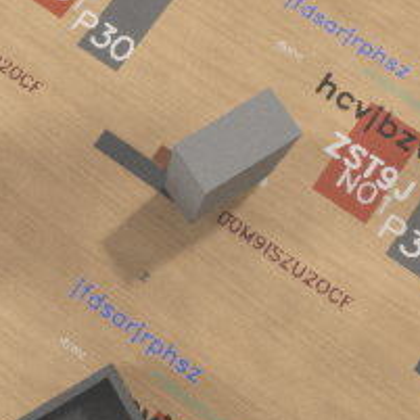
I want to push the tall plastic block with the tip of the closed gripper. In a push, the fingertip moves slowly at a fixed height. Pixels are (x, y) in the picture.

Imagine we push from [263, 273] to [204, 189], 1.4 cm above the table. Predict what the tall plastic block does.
It slides, and turns clockwise by about 30° (seen from above).
